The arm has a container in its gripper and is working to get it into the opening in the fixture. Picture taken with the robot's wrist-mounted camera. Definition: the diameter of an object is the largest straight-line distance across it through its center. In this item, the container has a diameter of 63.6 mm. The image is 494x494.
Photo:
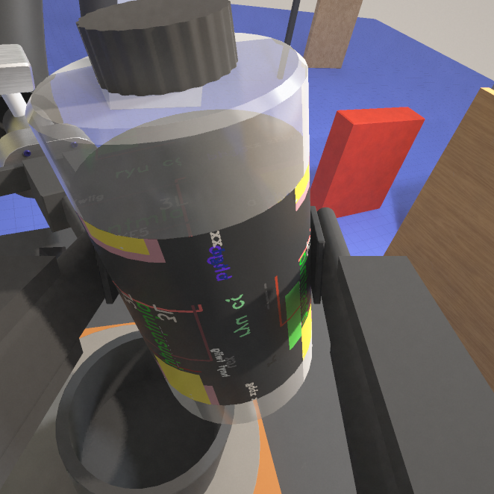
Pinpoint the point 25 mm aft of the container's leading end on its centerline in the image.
(230, 316)

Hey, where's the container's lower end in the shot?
(239, 350)

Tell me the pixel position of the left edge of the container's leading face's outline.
(172, 353)

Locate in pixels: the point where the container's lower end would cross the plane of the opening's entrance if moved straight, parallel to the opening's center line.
(227, 390)

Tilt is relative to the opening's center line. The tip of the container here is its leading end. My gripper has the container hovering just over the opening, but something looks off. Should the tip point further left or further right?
Further left.

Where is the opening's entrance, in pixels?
(151, 401)

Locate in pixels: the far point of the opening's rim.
(165, 336)

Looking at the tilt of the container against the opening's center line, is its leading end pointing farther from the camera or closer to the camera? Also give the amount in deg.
1° closer

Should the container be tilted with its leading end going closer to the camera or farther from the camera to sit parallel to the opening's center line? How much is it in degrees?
1° farther

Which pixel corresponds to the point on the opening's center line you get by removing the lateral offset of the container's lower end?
(150, 360)

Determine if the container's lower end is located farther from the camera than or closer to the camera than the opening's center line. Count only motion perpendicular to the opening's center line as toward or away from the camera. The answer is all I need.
farther

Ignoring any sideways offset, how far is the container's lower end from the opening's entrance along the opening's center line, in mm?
39.1 mm

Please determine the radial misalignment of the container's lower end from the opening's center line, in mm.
37.0
